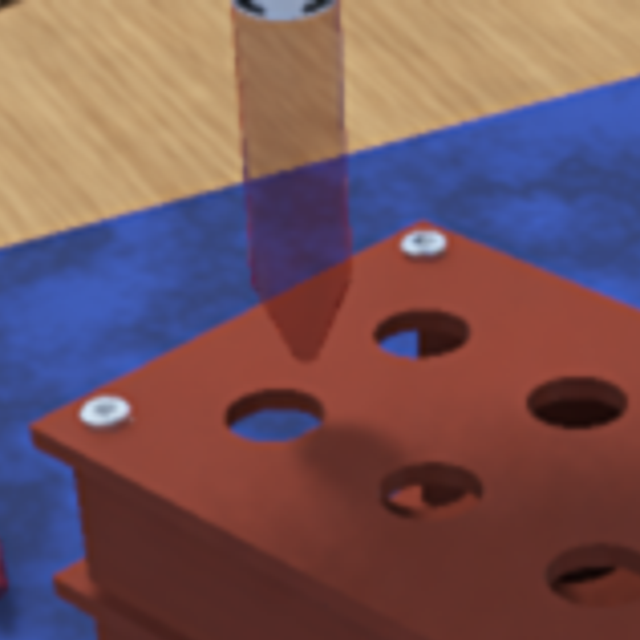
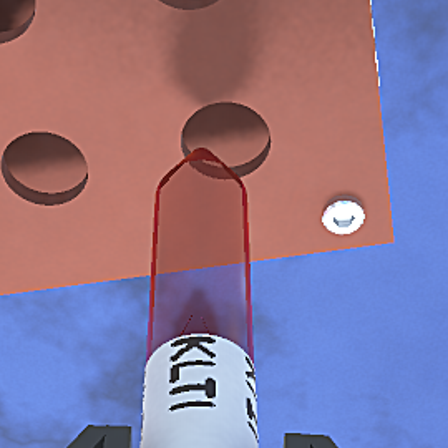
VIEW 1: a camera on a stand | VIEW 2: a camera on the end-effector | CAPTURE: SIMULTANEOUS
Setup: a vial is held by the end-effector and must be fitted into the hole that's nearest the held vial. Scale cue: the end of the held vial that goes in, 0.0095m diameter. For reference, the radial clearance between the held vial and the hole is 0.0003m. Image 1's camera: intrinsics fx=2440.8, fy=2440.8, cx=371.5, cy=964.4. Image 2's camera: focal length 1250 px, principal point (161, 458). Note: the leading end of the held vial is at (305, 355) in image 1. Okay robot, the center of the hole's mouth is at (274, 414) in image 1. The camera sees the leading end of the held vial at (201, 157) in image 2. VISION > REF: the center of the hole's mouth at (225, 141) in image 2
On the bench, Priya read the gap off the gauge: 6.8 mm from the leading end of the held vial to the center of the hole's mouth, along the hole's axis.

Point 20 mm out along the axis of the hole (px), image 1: (260, 226)
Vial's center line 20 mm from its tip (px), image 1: (294, 166)
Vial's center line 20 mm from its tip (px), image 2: (200, 267)
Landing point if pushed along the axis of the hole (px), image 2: (203, 121)
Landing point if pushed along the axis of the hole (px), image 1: (309, 417)

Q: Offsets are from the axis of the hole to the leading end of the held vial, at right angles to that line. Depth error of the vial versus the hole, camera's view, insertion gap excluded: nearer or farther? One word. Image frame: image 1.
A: nearer

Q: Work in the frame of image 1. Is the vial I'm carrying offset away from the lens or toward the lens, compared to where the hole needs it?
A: It's offset toward the lens.

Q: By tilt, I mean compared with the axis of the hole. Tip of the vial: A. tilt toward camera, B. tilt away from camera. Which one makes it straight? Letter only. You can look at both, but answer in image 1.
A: A

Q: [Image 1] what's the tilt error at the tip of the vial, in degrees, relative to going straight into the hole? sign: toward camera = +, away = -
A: -4°

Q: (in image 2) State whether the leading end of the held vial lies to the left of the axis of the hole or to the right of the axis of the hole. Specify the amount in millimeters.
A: 2.6 mm left

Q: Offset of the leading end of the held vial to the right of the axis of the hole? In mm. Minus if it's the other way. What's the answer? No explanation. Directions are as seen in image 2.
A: -2.6
